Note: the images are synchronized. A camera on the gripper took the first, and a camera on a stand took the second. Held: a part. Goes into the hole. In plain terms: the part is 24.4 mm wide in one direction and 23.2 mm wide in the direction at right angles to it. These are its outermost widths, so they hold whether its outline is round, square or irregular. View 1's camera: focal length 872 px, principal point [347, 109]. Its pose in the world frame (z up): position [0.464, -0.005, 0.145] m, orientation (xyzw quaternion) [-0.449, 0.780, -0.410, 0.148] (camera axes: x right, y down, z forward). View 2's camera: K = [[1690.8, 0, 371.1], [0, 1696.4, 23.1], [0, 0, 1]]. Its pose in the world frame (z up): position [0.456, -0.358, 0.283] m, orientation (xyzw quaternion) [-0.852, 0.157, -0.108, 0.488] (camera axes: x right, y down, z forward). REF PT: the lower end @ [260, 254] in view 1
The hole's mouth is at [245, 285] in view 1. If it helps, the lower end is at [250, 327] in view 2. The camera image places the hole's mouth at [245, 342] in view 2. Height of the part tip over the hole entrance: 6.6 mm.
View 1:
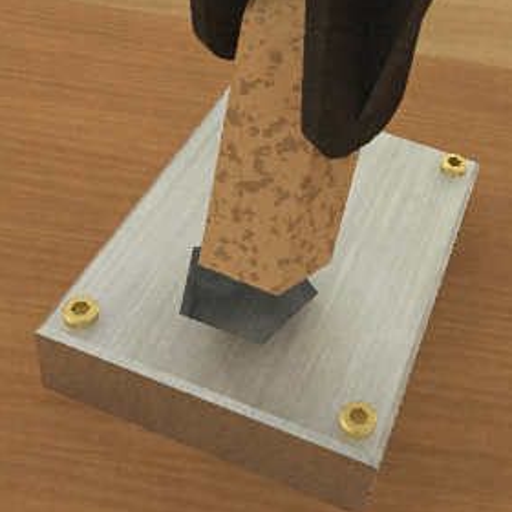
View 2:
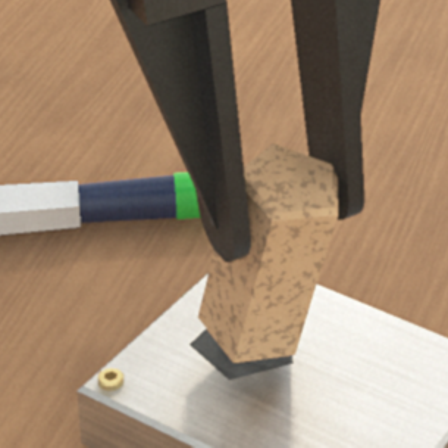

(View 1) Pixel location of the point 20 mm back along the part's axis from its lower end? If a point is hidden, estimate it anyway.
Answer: [281, 160]
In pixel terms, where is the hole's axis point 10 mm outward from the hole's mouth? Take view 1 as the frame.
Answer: [249, 248]
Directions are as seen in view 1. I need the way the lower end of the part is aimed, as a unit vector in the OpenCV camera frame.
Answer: [-0.22, 0.88, 0.42]
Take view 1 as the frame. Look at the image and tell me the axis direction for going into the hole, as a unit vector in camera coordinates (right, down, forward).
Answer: [-0.14, 0.77, 0.62]
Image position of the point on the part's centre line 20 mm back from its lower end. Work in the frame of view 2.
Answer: [267, 268]
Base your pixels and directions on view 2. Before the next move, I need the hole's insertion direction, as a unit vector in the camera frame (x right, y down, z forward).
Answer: [-0.03, 0.87, 0.50]
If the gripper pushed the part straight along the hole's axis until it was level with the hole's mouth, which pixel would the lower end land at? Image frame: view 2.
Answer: [251, 349]
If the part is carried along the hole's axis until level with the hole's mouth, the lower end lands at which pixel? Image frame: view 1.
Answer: [257, 278]
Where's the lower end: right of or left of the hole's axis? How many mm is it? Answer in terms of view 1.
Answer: 2 mm right
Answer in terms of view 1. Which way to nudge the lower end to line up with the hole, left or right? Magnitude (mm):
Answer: 2 mm left
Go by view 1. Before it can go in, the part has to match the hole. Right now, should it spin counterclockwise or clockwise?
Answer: counterclockwise
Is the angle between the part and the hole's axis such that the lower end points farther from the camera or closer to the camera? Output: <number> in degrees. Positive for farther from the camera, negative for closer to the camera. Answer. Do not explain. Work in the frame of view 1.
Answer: -12.7
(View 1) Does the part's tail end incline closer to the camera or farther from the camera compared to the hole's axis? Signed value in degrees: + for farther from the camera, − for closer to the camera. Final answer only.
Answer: +12.7
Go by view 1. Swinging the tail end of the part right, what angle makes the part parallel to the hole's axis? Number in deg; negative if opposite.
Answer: -4.9
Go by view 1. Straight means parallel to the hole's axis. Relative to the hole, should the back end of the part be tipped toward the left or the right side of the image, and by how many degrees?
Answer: Toward the left side, 4.9 degrees
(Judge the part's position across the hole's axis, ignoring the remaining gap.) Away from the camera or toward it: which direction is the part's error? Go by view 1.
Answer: Away from the camera.
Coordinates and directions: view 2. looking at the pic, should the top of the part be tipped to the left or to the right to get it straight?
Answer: left
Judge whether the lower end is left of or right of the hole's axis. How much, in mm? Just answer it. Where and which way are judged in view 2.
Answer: 1 mm right
